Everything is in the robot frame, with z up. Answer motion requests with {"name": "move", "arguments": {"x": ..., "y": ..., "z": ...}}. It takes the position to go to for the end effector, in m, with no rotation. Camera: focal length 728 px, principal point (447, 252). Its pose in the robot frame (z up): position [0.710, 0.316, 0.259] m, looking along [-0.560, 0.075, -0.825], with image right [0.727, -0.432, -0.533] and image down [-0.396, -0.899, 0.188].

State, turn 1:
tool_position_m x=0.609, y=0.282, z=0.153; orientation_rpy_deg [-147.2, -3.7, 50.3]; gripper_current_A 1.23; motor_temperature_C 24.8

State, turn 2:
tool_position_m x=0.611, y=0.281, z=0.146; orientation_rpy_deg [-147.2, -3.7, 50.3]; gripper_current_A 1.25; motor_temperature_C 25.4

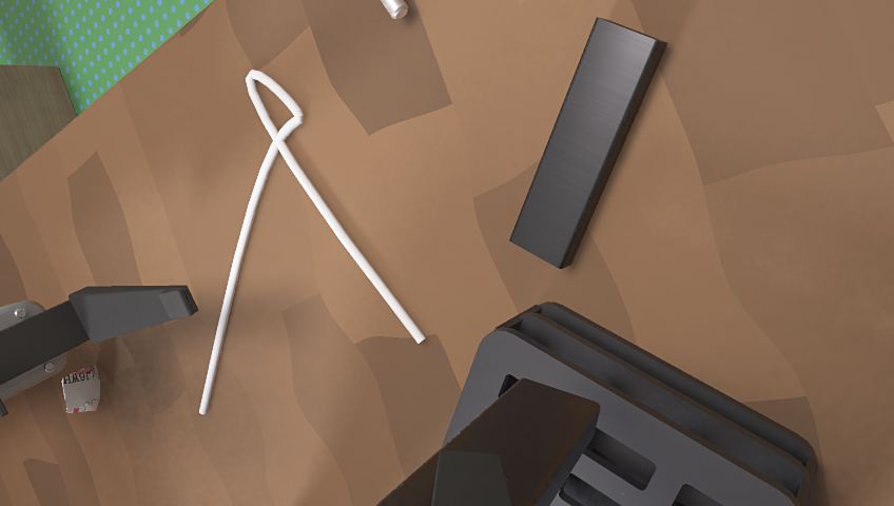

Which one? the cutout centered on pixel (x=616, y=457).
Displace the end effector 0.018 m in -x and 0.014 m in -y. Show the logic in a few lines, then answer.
Now at x=0.611, y=0.281, z=0.146
Move by x=-0.018, y=-0.014, z=0.000
x: 0.611 - 0.018 = 0.593
y: 0.281 - 0.014 = 0.267
z: 0.146 + 0.000 = 0.146
So: {"name": "move", "arguments": {"x": 0.593, "y": 0.267, "z": 0.146}}
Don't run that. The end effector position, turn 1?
x=0.609, y=0.282, z=0.153
